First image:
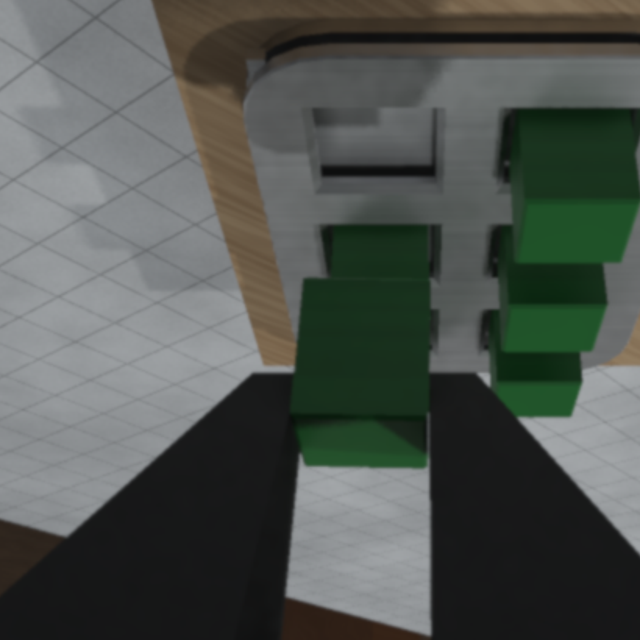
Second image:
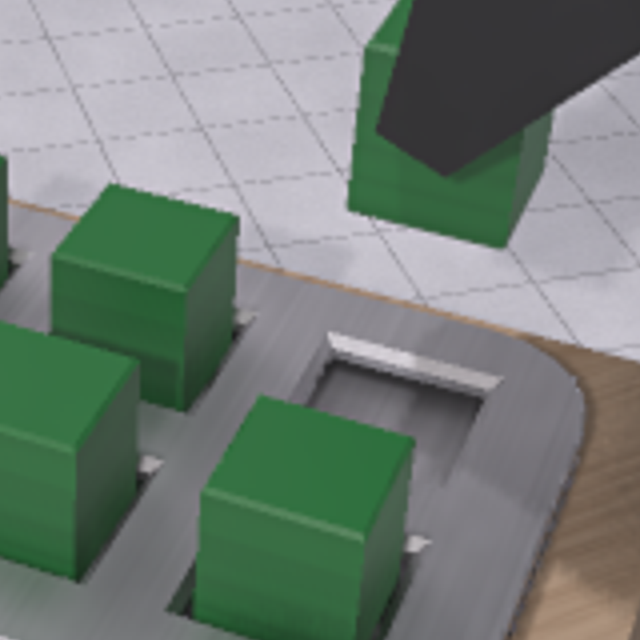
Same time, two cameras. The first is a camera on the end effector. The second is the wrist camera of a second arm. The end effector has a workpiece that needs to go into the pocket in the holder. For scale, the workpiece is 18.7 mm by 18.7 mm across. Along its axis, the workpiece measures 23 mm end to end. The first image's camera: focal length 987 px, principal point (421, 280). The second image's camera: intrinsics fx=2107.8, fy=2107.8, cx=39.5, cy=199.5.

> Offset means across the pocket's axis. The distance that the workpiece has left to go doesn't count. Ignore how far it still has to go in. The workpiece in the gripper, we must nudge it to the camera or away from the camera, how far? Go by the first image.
Away from the camera, 4.0 mm.
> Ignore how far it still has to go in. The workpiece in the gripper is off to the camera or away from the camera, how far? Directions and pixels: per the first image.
To the camera, 4.0 mm.
